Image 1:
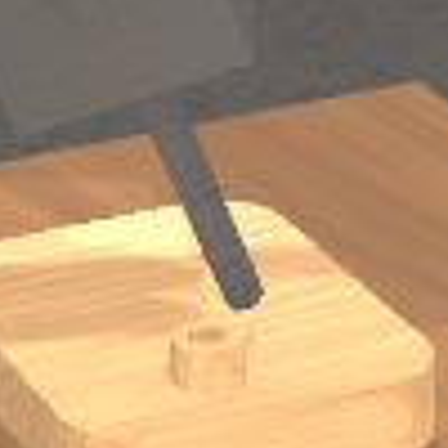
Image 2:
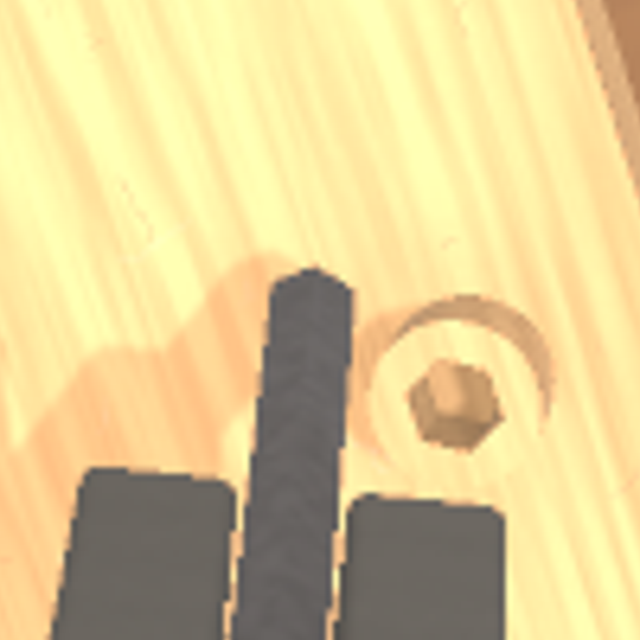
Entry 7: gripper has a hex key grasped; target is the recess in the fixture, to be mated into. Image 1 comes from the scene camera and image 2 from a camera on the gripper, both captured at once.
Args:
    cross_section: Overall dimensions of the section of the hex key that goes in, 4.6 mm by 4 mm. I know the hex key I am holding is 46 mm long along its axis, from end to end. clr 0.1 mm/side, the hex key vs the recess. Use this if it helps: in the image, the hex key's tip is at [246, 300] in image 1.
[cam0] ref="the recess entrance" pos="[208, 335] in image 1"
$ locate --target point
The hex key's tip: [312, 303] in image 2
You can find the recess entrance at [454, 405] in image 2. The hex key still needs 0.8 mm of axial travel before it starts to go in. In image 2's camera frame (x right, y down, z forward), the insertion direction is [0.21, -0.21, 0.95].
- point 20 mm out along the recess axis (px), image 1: [202, 164]
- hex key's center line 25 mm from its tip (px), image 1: [165, 117]
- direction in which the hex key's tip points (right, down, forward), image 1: [0.37, 0.76, 0.54]
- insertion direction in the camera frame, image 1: [0.05, 0.89, 0.45]
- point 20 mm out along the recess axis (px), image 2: [384, 529]
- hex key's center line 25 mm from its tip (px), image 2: [278, 637]
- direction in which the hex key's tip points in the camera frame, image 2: [0.08, -0.52, 0.85]
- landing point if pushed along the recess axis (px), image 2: [315, 299]
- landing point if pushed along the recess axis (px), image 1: [246, 307]
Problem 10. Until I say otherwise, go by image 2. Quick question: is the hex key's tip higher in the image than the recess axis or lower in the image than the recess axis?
higher
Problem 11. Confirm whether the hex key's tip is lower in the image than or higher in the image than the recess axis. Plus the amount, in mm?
higher, 4.8 mm
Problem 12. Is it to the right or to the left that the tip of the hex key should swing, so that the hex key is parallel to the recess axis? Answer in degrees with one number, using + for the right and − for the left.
7
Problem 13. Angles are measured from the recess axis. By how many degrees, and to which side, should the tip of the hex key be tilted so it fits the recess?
7° to the right
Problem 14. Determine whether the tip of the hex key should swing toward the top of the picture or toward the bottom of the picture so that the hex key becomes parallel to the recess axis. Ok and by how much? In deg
down, 19 deg
